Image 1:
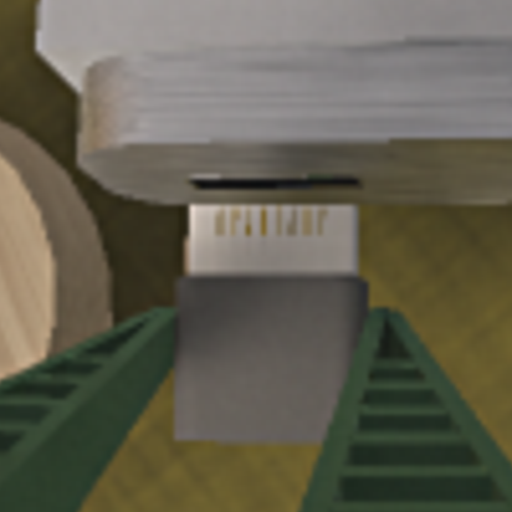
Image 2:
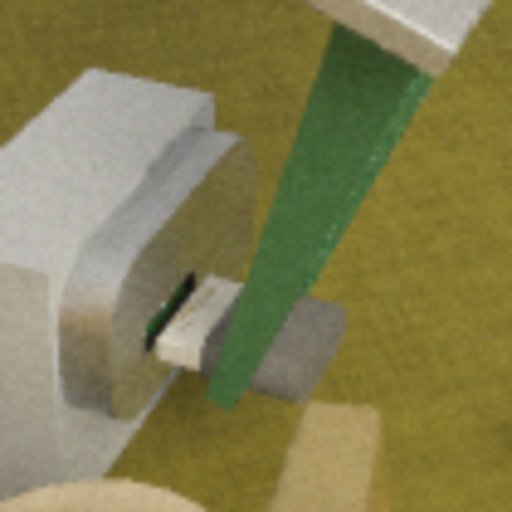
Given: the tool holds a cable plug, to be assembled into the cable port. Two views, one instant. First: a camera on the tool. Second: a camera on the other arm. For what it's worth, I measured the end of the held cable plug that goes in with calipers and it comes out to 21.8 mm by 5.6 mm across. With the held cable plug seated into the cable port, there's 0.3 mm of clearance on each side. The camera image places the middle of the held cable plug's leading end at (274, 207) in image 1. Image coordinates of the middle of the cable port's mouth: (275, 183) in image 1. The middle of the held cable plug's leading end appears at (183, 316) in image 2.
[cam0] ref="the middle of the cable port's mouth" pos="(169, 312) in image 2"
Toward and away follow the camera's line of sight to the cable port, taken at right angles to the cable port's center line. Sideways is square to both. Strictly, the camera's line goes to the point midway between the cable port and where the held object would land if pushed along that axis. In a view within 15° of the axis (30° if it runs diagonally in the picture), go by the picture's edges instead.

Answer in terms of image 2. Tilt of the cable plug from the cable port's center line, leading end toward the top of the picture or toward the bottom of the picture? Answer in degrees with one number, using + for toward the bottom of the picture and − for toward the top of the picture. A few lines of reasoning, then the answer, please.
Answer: Leading end at (183, 316)
30 mm back along its center line: (322, 354)
If it were straight, that would be at (322, 352)
The difference has a component of 1.5 px toward the bottom of the picture
At about 5.43 px/mm, that's 1.5 / 5.43 = 0.3 mm
Its tail end leans asin(0.3 / 30) = 1° that way, so its leading end points toward the top of the picture
Answer: -1

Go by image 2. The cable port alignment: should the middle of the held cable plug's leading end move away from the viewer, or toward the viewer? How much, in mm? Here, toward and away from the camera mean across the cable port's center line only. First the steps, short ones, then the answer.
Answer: Image 2: leading end at (183, 316), cable port at (169, 312)
Image 1: leading end at (274, 207), cable port at (275, 183)
Let g be the gap along the axis, d the offset away from image 2's camera, and s the offset downward in image 2
s ≈ 0.0 mm
In image 2 it looks 3.0 mm out along the axis: 0.93 g + 0.37 d = 3.0
In image 1 it looks -0.1 mm across the axis (right is positive): 0.85 d - 0.53 s = -0.1
Solving: g = 3.3 mm, d = -0.1 mm
Answer: 0.1 mm away

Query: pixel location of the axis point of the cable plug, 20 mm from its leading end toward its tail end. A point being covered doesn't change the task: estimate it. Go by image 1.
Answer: (270, 362)

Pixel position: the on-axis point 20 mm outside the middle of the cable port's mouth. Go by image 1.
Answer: (272, 336)

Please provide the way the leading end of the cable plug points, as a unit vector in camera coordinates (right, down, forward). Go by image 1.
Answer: [0.01, -0.98, 0.19]

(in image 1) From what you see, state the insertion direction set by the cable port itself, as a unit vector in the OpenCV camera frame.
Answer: [0.00, -0.98, 0.20]

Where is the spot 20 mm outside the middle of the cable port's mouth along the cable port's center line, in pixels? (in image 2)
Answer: (260, 336)

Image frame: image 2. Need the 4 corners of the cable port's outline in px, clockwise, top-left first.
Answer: (193, 267), (194, 292), (143, 359), (142, 333)

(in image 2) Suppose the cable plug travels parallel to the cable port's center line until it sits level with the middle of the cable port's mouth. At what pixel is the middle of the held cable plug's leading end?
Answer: (169, 312)

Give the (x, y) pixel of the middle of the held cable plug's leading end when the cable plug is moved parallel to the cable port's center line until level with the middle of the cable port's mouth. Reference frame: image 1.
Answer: (275, 183)
